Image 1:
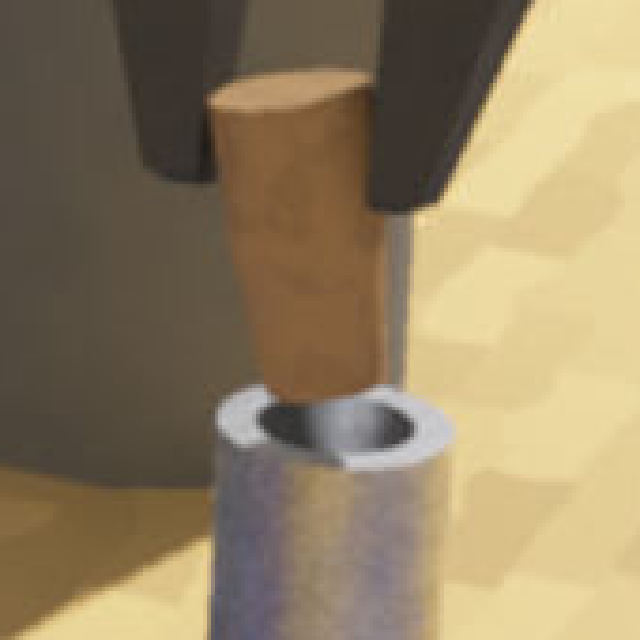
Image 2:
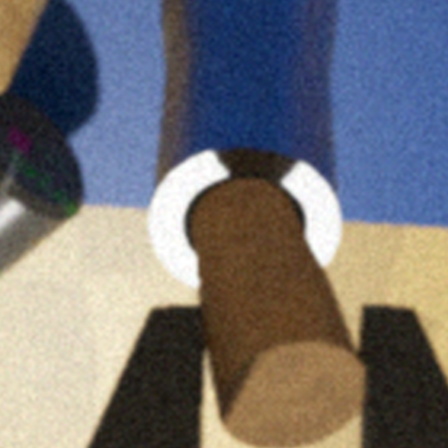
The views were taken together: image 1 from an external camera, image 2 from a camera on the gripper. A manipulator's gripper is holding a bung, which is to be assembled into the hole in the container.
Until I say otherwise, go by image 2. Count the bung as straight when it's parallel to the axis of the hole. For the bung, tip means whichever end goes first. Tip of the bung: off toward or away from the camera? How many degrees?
Toward, 3°
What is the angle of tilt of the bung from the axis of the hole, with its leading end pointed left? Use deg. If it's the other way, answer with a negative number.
+11
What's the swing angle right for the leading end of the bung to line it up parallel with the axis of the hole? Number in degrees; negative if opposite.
+11
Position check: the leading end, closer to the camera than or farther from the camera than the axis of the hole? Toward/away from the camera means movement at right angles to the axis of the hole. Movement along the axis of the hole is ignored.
Closer
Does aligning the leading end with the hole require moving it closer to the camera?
No
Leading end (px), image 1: (326, 384)
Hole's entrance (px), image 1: (335, 423)
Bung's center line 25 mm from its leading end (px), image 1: (290, 93)
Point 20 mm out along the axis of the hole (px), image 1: (349, 200)
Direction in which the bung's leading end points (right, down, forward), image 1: [0.13, 0.98, 0.17]
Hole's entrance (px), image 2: (245, 226)
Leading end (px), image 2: (241, 218)
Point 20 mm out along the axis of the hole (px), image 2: (242, 353)
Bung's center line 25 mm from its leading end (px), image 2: (292, 396)
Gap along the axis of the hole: 5.3 mm
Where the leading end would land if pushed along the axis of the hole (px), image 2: (242, 187)
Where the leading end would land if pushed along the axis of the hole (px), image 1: (322, 444)
